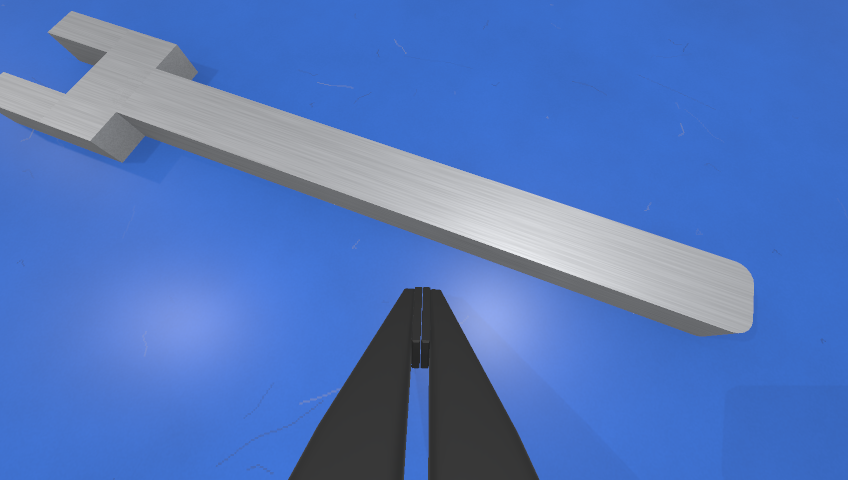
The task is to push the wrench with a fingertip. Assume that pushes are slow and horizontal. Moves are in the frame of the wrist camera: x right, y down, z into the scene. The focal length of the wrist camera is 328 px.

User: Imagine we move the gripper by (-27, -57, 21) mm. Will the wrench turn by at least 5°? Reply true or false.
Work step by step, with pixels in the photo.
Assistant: The push goes from (422, 299) to (356, 147).
In the photo, it goes mostly up.
The center of mass is at (312, 159).
The push's line passes right of the center of mass.
Pushing up, right of the center of mass, turns it counterclockwise.
Answer: true
